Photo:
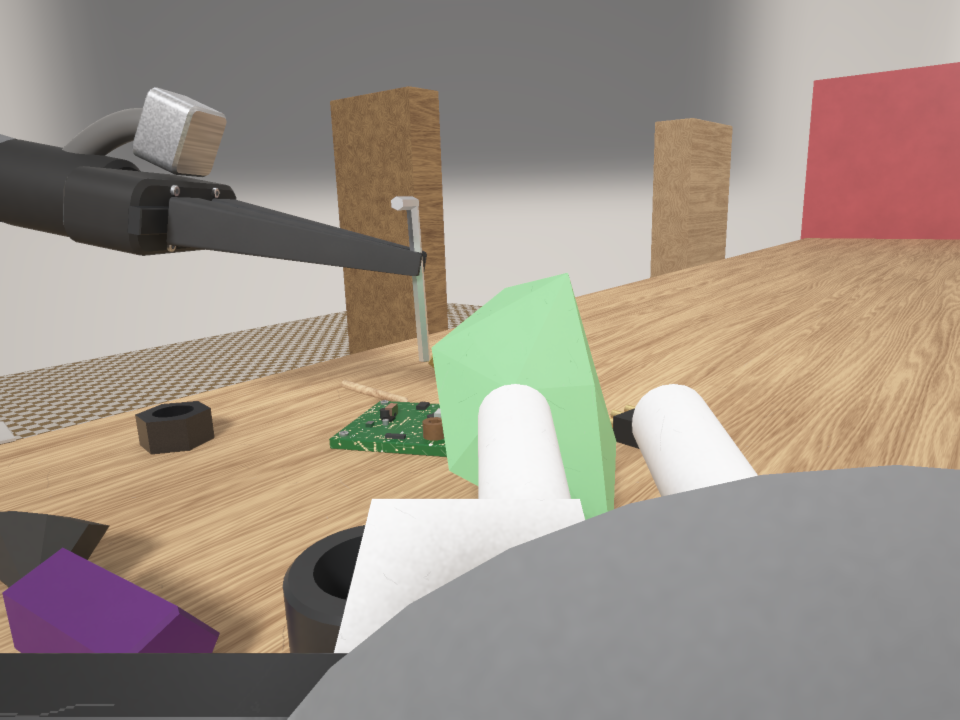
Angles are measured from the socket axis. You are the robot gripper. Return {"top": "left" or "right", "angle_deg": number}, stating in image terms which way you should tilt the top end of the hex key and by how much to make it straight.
{"top": "right", "angle_deg": 2}
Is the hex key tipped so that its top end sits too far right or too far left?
left
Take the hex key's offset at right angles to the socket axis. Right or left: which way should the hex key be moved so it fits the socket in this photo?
right
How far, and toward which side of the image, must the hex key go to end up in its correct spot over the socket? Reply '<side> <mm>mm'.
right 3.3mm
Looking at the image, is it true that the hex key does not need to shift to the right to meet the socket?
No
